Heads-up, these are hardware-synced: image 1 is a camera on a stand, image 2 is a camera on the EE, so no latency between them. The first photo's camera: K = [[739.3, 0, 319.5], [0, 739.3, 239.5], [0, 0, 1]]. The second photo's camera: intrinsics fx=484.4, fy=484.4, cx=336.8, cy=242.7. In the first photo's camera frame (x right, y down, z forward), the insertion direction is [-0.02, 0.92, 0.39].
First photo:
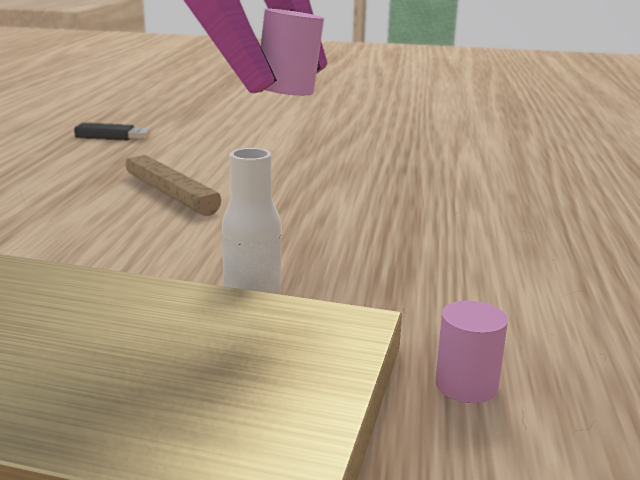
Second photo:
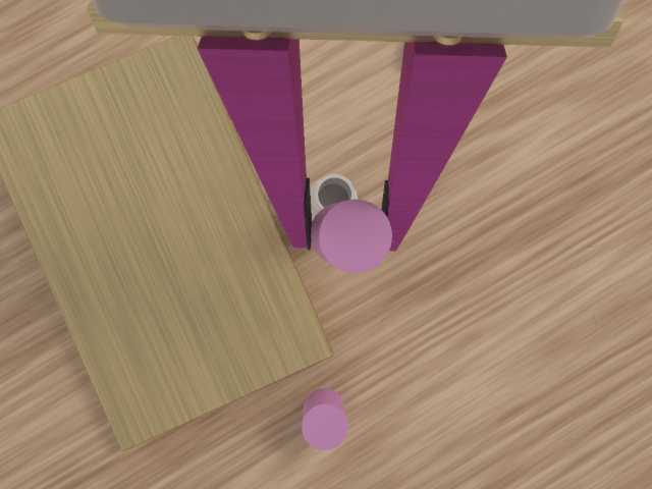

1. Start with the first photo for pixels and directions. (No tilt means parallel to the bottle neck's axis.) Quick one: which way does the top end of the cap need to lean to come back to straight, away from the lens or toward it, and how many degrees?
Toward the lens, 2°

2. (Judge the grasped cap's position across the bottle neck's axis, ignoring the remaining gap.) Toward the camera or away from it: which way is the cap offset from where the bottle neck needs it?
Toward

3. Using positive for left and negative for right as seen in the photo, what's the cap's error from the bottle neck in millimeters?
-12.8 mm

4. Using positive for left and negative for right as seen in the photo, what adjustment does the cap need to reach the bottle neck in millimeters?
+12.8 mm

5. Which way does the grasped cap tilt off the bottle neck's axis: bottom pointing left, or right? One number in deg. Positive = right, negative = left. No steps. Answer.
-7
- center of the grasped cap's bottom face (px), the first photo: (284,89)
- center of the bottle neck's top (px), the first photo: (250,153)
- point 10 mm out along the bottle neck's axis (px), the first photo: (250,128)
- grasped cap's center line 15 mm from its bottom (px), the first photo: (290,46)
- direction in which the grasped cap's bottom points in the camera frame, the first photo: [-0.14, 0.93, 0.35]
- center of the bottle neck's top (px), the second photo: (334,194)
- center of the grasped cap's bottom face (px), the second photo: (340,234)
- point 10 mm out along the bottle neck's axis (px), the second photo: (335,191)
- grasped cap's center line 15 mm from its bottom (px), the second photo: (348,235)
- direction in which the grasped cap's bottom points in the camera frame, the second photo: [-0.16, -0.04, 0.99]
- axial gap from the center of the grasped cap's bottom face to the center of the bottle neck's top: 26.9 mm
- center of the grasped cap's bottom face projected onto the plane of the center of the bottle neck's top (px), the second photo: (337,237)
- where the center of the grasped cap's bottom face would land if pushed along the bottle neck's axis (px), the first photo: (284,161)
